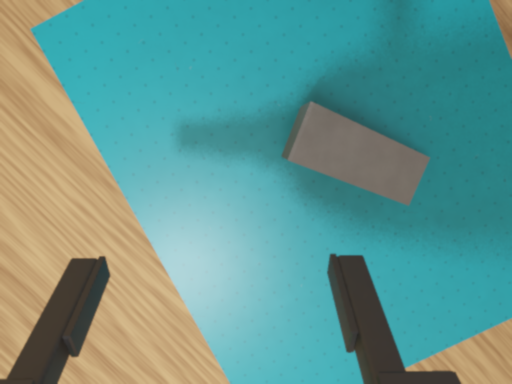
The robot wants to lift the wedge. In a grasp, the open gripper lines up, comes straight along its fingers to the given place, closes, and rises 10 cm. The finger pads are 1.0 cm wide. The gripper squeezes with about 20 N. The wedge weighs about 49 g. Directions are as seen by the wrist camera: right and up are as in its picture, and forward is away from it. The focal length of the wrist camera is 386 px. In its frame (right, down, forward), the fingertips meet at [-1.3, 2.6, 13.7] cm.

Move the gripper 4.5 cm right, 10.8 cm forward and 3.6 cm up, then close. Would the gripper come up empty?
Yes
